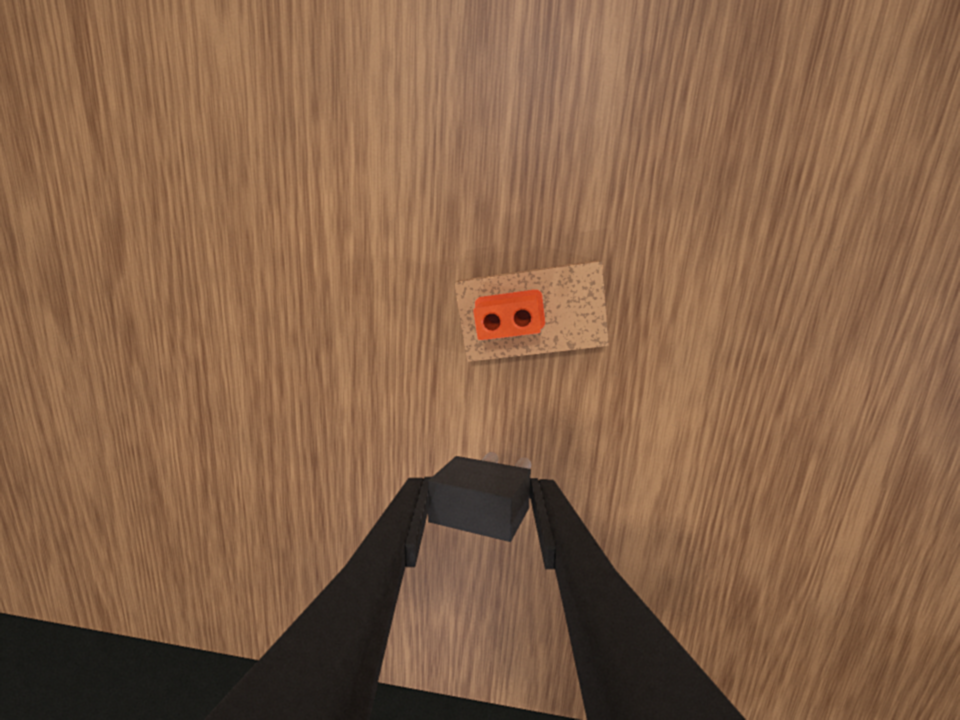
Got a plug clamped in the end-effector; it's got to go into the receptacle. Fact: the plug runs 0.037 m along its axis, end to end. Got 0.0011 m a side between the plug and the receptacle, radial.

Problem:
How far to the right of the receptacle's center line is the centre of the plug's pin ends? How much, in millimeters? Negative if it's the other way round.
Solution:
12
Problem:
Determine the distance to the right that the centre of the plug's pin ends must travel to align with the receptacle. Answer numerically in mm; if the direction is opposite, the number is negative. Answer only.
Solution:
-12
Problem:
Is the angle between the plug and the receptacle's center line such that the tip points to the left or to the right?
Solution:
Right
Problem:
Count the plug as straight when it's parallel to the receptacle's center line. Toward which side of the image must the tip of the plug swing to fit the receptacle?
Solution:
Left
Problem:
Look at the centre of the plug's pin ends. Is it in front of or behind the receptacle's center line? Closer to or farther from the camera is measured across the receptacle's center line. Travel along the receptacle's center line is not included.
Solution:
Behind
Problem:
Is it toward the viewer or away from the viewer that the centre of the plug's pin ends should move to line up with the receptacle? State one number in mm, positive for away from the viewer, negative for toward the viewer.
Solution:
-44
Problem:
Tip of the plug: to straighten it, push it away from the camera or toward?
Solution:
Toward
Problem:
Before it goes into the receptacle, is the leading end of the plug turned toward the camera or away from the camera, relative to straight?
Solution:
away
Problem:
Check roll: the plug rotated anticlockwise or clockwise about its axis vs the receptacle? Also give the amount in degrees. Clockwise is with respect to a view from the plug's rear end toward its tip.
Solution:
8° clockwise
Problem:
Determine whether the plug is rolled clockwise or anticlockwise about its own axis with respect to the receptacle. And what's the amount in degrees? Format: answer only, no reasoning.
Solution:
8° clockwise
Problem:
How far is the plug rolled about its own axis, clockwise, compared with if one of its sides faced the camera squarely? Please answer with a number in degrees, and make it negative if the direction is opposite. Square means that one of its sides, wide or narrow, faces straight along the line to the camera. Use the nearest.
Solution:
-34
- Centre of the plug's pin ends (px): [508, 460]
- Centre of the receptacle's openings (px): [506, 320]
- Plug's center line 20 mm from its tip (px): [488, 485]
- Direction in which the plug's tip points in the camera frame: [0.36, -0.16, 0.92]
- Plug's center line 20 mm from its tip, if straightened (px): [503, 492]
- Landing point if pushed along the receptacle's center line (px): [512, 428]
